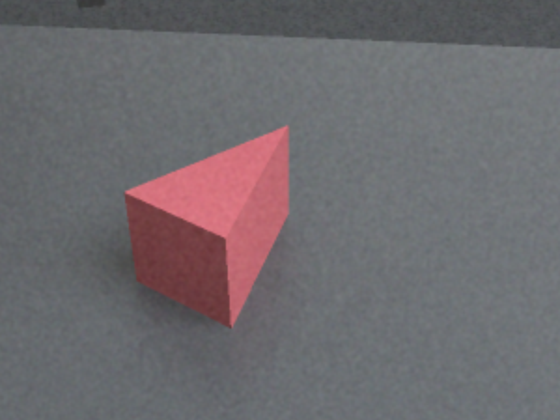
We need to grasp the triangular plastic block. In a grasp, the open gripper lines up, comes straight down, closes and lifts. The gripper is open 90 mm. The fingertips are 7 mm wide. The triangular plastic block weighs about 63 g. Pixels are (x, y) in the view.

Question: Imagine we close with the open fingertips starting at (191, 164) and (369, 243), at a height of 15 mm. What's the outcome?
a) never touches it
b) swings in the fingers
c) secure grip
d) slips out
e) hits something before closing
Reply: c
